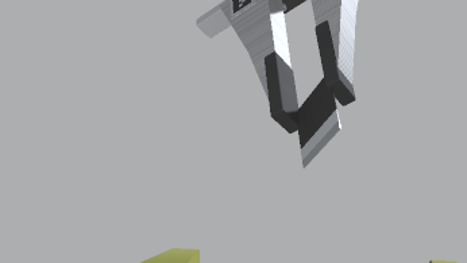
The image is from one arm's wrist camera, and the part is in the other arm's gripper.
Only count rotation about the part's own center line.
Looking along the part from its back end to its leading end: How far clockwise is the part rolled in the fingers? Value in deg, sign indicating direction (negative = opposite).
26.1
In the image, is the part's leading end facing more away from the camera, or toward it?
toward
